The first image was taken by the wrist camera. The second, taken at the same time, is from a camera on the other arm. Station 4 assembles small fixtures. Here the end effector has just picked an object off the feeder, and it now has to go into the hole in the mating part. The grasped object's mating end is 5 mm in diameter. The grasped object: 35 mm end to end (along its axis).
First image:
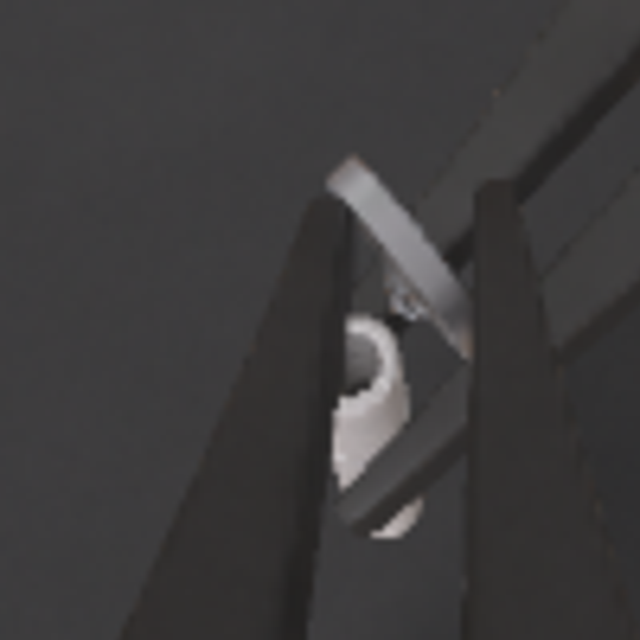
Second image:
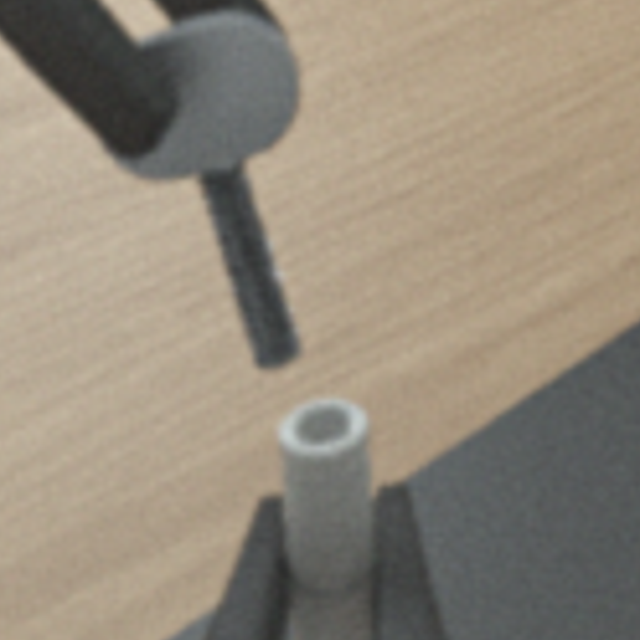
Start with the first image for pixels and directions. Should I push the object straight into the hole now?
Not yet. Tilt the object's rear end 15 deg away from the camera, pivoting on its leading end. Shift the object 7.4 mm left. Then guide it straight in.
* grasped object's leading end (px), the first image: (414, 291)
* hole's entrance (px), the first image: (353, 362)
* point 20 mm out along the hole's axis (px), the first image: (335, 288)
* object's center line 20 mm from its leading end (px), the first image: (412, 268)
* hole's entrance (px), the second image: (323, 424)
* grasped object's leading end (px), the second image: (279, 358)
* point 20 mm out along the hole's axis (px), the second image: (311, 248)
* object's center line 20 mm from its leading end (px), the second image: (220, 169)
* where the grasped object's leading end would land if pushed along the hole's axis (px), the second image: (287, 469)
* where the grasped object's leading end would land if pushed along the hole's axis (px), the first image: (422, 336)

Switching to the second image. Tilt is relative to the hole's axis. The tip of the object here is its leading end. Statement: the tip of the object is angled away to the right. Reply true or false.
true

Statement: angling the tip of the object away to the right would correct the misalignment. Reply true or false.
false
